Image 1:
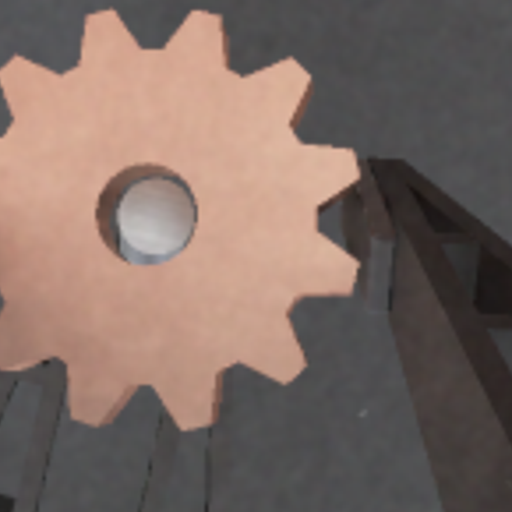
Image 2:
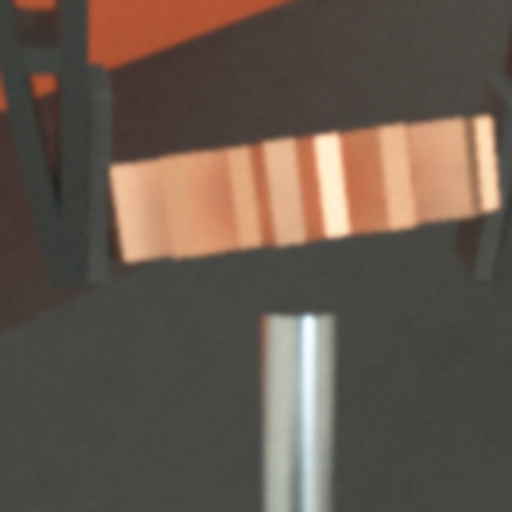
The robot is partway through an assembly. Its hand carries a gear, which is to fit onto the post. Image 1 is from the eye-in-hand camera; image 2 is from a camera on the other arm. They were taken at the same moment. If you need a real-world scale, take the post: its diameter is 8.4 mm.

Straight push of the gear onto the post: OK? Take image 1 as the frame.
No. Tilt the gear's back end 7.8° right, pivoting on its leading end. Move the gear 1.4 mm toward the top of the picture. Then guide it straight on.
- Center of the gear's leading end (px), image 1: (157, 222)
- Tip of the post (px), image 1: (156, 216)
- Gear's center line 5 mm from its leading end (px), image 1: (151, 218)
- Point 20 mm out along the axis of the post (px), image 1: (160, 197)
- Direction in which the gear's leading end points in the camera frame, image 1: [0.17, 0.18, 0.97]
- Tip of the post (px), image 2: (298, 314)
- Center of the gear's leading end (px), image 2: (301, 233)
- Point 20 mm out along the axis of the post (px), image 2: (299, 128)
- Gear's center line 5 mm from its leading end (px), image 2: (296, 186)
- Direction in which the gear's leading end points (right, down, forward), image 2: [0.13, 0.96, 0.24]
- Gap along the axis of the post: 8.8 mm
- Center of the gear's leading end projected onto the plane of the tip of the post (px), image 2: (301, 315)
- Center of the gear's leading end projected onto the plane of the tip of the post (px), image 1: (155, 229)
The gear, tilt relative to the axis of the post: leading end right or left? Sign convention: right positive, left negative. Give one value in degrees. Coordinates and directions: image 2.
+7.5
